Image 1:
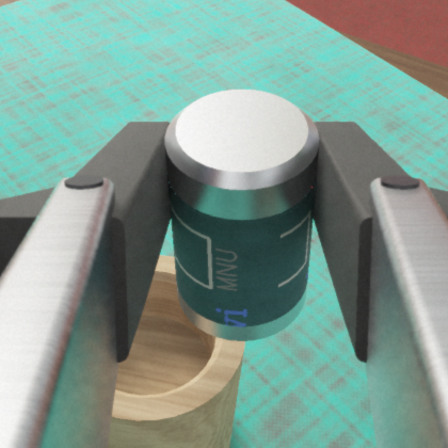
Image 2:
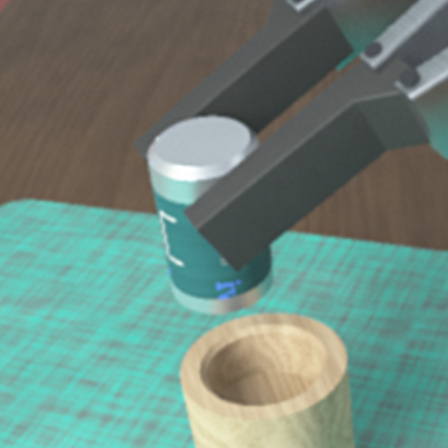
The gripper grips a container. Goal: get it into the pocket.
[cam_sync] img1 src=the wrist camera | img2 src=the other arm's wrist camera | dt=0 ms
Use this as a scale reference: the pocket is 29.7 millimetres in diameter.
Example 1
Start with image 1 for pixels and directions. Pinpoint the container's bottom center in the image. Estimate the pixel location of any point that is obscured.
(242, 293)
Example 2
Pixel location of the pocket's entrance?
(147, 329)
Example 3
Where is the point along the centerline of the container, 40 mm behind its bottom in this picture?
(242, 145)
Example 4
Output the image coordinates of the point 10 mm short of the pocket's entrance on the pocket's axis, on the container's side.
(148, 300)
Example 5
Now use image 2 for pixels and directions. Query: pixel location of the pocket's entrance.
(263, 363)
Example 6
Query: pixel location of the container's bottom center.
(223, 285)
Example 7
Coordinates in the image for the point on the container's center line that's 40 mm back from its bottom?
(204, 155)
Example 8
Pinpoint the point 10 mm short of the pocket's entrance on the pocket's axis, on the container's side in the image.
(258, 331)
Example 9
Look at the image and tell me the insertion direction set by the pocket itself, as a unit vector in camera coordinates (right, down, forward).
[0.08, 0.81, 0.58]
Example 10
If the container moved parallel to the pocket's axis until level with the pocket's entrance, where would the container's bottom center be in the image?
(230, 325)
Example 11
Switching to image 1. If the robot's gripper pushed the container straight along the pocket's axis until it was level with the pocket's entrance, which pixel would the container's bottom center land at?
(236, 330)
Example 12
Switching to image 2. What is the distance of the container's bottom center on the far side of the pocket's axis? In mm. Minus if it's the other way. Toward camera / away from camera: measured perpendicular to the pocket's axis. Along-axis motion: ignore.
+18.1
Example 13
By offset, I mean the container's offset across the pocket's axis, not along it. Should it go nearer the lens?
Yes
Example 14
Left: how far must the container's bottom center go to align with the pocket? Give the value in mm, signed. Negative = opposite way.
-6.8
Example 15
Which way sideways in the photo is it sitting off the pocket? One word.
left
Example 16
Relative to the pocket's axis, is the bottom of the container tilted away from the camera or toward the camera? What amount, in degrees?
Away, 5°
